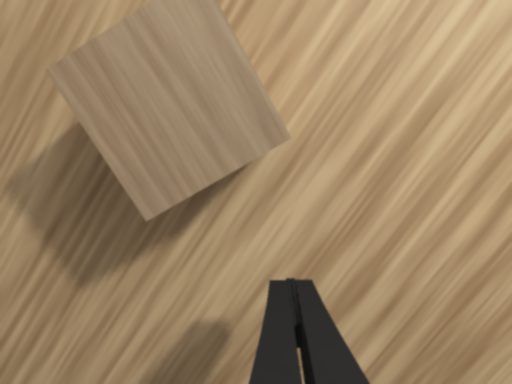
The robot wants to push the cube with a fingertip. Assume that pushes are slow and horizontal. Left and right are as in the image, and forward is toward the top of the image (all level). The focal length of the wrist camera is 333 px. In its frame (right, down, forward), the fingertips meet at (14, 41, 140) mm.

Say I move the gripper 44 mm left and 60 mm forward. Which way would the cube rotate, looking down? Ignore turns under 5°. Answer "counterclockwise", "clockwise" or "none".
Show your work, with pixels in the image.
The push goes from (289, 289) to (178, 145).
In the image, it goes mostly up.
The center of mass is at (188, 108). Projected to the push's height, it's at (179, 106).
The push's line passes left of the center of mass.
Pushing up, left of the center of mass, turns it clockwise.
Answer: clockwise

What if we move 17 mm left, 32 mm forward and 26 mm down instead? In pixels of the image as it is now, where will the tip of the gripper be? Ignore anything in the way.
(249, 201)

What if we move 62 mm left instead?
(141, 289)
